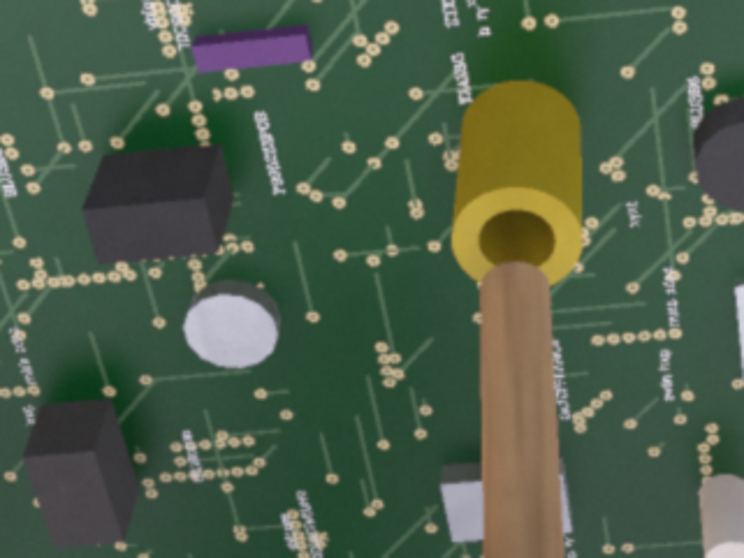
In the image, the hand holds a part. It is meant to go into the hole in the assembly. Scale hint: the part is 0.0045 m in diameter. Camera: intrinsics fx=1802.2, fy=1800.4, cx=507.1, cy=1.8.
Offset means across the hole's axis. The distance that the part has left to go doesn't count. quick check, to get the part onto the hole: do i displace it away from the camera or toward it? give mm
away from the camera, 0.9 mm
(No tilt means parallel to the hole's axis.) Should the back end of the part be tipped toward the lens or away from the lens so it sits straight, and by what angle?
Toward the lens, 6°
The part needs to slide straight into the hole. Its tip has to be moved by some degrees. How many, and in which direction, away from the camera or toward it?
6 degrees, away from the camera.
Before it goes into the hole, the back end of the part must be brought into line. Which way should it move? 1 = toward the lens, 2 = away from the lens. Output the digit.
1
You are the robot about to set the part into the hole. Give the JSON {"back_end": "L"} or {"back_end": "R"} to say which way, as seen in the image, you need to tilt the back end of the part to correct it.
{"back_end": "L"}
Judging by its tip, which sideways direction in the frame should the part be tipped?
Right
